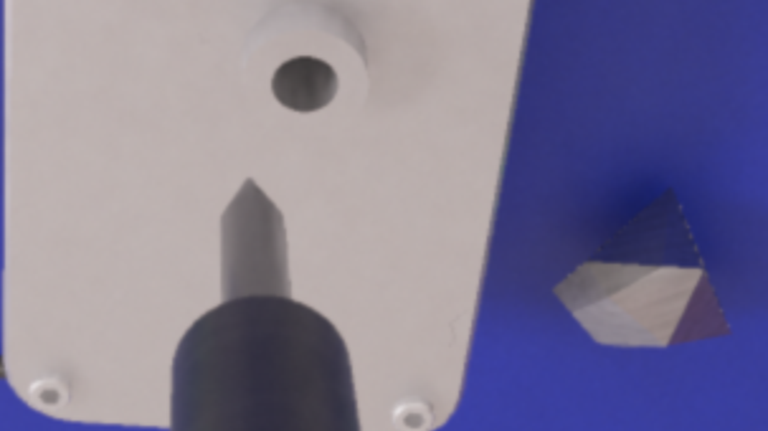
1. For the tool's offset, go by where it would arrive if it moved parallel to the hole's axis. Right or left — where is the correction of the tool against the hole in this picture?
Right
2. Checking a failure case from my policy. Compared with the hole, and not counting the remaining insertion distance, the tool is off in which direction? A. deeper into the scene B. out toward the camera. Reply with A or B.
B
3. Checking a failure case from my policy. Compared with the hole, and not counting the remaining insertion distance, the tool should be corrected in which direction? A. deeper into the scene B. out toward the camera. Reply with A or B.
A
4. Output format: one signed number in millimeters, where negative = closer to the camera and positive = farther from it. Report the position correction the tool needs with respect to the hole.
1.0
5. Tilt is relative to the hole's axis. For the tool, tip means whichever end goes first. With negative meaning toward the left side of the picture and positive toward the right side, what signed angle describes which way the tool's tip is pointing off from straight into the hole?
-2°
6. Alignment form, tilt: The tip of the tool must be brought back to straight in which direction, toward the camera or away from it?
The tip must be brought back 9° toward the camera.
